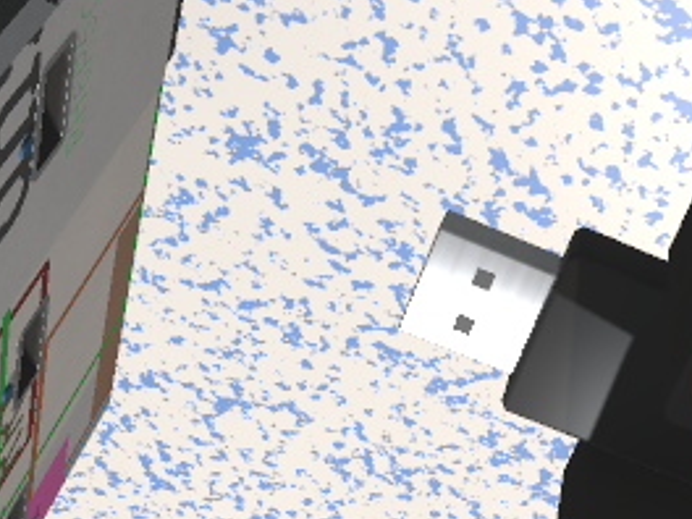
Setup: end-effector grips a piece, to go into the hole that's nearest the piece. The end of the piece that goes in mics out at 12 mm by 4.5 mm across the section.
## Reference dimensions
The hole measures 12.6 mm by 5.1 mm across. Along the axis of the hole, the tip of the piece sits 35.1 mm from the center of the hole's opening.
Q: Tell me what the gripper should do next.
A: Roll the piece 20.0 deg counterclockwise, as seen from its tail end. Shift the piece 1.8 mm toward the top of the picture and 4.5 mm to the near side. Then slide it straight in.

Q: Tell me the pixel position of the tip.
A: (422,269)

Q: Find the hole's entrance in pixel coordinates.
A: (53,108)

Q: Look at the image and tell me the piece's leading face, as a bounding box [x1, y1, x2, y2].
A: [396, 207, 447, 330]

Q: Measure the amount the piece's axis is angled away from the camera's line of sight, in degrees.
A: 88.8

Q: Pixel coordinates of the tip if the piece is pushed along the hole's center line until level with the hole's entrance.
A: (58,131)
